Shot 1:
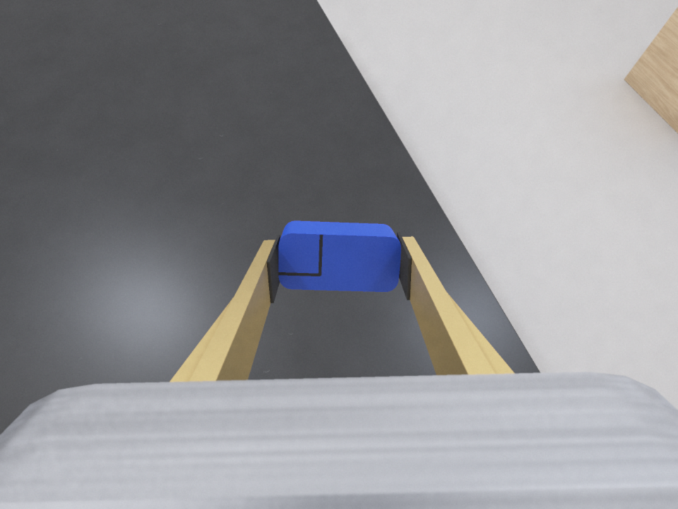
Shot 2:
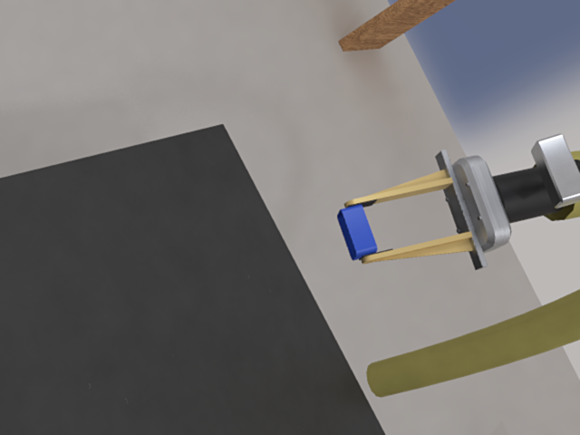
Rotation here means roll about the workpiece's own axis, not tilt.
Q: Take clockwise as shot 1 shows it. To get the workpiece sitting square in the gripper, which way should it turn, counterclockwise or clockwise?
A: Counterclockwise
